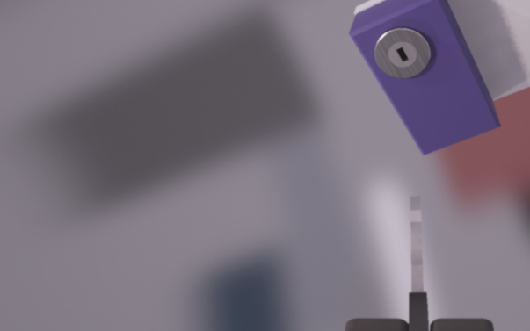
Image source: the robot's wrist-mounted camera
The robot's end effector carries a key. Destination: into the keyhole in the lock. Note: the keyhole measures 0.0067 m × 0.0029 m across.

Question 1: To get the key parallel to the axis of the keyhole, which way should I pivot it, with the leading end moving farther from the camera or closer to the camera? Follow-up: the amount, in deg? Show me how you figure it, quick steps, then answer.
If it were straight, the key would be seen about 47° from end-on
It's seen about 57° from end-on
Its tail end leans 57 - 47 = 10° farther from the camera, so its leading end points closer to the camera
So: 10° farther

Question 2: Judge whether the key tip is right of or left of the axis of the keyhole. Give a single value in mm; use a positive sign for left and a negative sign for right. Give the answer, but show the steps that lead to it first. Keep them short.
Leading end at [415, 198], keyhole at [402, 54]
Gap along the axis ≈ 82.7 mm
Pushed straight in, it lands at [415, 53]
Its miss has a component of 12.6 px right
Scale that way ≈ 2.31 px/mm
Offset = 12.6 / 2.31 = 5.5 mm
So: -5.5

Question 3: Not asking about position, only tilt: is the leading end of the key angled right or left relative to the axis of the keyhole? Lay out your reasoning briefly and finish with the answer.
Leading end at [415, 198]
20 mm back along its center line: [417, 282]
If it were straight, that would be at [415, 272]
The difference has a component of 2.6 px right
At about 4.84 px/mm, that's 2.6 / 4.84 = 0.5 mm
Its tail end leans asin(0.5 / 20) = 1° that way, so its leading end points left
So: Left

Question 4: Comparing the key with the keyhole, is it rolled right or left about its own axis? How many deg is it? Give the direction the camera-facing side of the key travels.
25° right
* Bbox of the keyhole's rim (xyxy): [395, 46, 408, 62]
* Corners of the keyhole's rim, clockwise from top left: [395, 49], [402, 46], [408, 59], [402, 62]
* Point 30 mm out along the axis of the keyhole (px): [400, 90]
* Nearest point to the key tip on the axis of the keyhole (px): [393, 200]
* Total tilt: 11°
